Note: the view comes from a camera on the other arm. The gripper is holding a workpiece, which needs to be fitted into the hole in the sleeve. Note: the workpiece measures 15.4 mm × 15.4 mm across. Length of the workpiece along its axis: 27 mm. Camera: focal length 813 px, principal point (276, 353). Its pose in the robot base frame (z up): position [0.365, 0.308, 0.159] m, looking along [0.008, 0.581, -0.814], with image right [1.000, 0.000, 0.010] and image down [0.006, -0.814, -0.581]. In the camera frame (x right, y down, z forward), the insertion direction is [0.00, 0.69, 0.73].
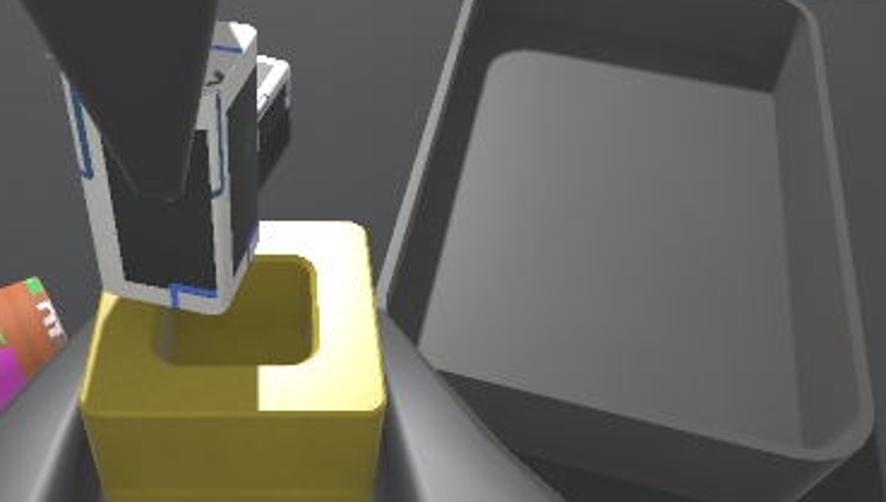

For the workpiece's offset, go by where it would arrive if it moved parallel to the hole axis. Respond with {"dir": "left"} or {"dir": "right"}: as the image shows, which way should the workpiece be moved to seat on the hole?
{"dir": "right"}
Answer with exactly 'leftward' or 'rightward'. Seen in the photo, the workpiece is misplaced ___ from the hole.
leftward
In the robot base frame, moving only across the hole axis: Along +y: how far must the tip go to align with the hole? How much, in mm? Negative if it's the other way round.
-4.5
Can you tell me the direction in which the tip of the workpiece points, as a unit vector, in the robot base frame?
[0.00, -0.14, -0.99]
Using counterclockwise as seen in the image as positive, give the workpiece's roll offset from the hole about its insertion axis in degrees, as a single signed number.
-16
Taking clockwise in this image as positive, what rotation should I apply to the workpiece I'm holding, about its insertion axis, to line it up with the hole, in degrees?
-16°
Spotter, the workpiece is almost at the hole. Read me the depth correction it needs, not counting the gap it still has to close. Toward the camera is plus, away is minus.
+5.2 mm
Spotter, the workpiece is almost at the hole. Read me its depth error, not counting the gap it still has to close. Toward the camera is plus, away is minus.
-5.2 mm
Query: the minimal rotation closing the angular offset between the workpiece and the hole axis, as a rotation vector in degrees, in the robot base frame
[0, 0, 0]
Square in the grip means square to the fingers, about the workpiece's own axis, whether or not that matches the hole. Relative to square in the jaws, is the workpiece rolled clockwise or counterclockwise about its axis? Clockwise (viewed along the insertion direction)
Clockwise
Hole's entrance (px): (236, 305)
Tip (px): (183, 263)
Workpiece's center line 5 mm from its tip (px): (180, 230)
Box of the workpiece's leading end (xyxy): [98, 215, 262, 318]
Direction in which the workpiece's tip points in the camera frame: [-0.01, 0.69, 0.72]
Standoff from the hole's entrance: 2.7 mm
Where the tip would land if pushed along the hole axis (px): (185, 280)
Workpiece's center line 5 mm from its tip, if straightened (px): (179, 230)
